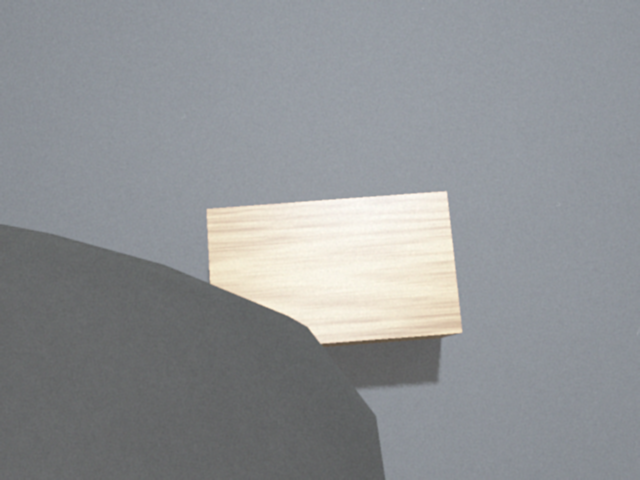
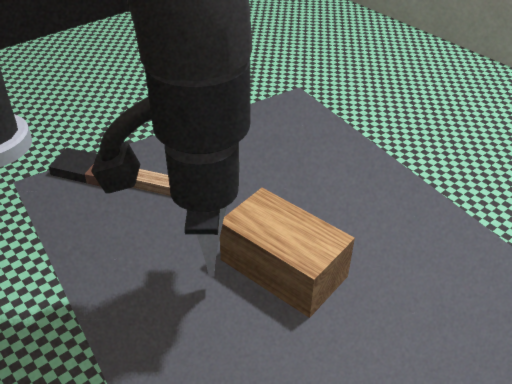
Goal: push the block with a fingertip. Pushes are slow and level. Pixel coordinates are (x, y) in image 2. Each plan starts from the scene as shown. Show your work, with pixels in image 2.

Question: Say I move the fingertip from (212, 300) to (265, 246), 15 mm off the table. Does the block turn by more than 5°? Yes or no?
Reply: Center of mass: (284, 249)
Looking along the push, its line passes 21 mm left of the center of mass.
Pushing on the left turns it clockwise.
Answer: Yes

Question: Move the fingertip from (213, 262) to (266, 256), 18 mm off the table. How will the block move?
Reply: Center of mass: (284, 249)
The line of the push goes through the center of mass.
The fingertip meets that side 41° from head-on, so it slides along it, and the force ends up left of the center of mass.
That turns it clockwise.
Answer: It slides, and turns clockwise by about 15° (seen from above).

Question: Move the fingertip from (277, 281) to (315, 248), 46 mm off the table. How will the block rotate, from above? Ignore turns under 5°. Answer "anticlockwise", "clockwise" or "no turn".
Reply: Center of mass: (284, 249)
Looking along the push, its line passes 30 mm right of the center of mass.
Pushing on the right turns it counterclockwise.
Answer: anticlockwise

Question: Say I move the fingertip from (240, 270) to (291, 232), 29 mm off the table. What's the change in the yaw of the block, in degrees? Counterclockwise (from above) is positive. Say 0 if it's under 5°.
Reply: Center of mass: (284, 249)
Looking along the push, its line passes 8 mm left of the center of mass.
Pushing on the left turns it clockwise.
Answer: -31

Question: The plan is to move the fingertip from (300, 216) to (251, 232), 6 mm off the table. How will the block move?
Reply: Center of mass: (284, 249)
Looking along the push, its line passes 48 mm right of the center of mass.
Pushing on the right turns it counterclockwise.
Answer: It slides, and turns counterclockwise by about 25° (seen from above).

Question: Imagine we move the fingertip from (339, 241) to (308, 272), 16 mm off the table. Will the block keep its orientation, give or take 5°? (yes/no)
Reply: Center of mass: (284, 249)
Looking along the push, its line passes 28 mm left of the center of mass.
Pushing on the left turns it clockwise.
Answer: no

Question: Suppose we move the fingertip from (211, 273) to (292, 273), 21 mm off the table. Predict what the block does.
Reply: Center of mass: (284, 249)
Looking along the push, its line passes 25 mm right of the center of mass.
Pushing on the right turns it counterclockwise.
Answer: It slides, and turns counterclockwise by about 20° (seen from above).

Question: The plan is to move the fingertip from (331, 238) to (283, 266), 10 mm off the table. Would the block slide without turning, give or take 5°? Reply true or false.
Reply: Center of mass: (284, 249)
Looking along the push, its line passes 5 mm left of the center of mass.
Pushing on the left turns it clockwise.
Answer: false
